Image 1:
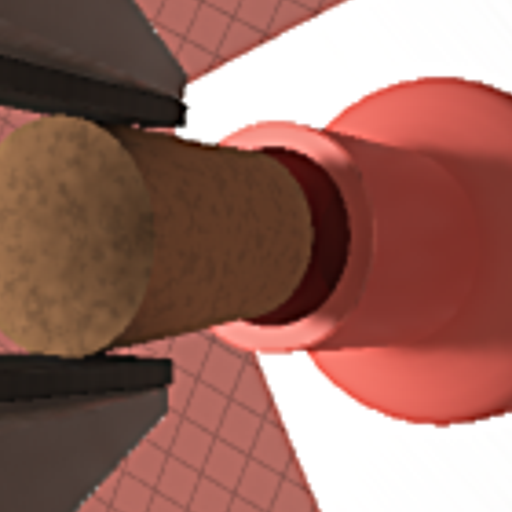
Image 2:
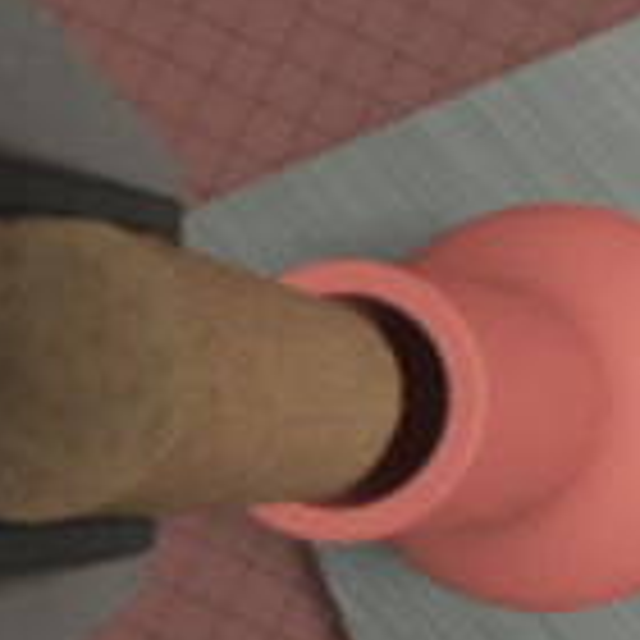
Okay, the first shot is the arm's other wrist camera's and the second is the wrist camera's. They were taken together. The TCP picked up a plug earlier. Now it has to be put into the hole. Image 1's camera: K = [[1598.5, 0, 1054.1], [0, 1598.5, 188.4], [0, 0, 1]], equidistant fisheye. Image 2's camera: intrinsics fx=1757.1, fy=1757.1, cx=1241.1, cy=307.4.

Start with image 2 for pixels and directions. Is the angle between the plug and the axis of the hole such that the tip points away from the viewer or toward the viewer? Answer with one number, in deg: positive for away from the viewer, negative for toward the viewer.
1
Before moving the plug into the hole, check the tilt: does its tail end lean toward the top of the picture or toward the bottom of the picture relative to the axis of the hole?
up
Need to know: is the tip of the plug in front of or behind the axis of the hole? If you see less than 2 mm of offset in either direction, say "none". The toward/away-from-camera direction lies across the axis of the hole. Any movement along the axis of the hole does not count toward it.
none
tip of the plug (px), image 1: (238, 233)
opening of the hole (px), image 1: (270, 236)
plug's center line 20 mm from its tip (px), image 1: (147, 235)
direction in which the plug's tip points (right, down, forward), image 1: [-0.03, 0.02, 1.00]
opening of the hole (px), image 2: (339, 400)
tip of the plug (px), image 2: (295, 399)
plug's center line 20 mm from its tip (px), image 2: (172, 383)
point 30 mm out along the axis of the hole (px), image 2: (155, 395)
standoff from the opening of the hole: 8 mm
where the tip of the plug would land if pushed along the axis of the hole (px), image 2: (339, 400)
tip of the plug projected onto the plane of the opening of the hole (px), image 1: (270, 236)
